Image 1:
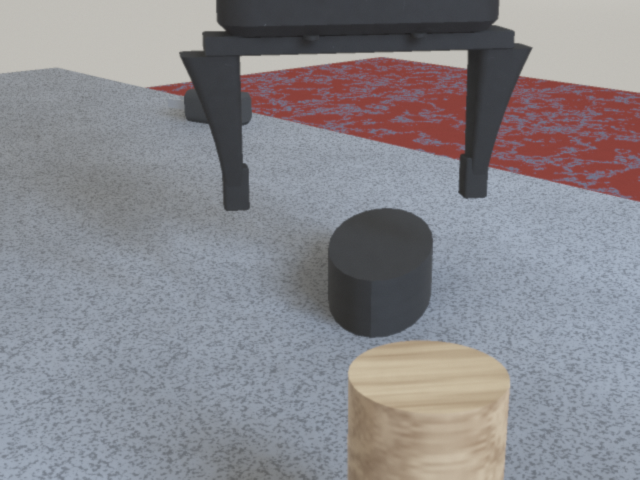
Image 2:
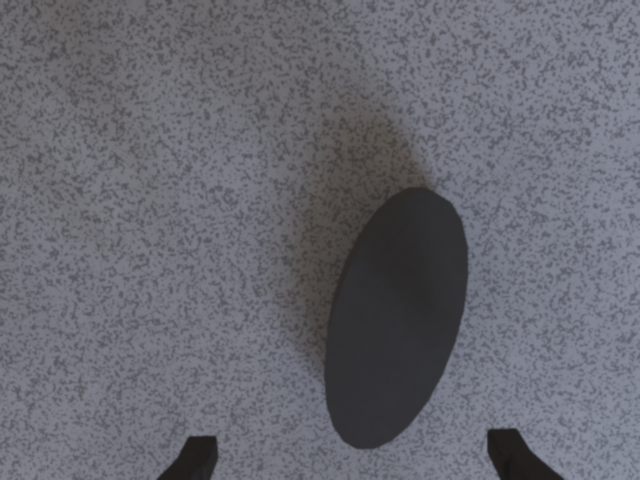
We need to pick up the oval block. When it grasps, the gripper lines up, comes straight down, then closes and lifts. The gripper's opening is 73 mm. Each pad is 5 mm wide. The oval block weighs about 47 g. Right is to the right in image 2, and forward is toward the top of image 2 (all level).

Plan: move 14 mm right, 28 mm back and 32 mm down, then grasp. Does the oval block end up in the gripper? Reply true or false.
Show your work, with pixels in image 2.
Open fingertips: [283, 471] and [500, 466]
Their height above the table: 12 mm
Way in: clear.
Between the pads: nothing. They close 10 mm to the side of it.
Answer: false
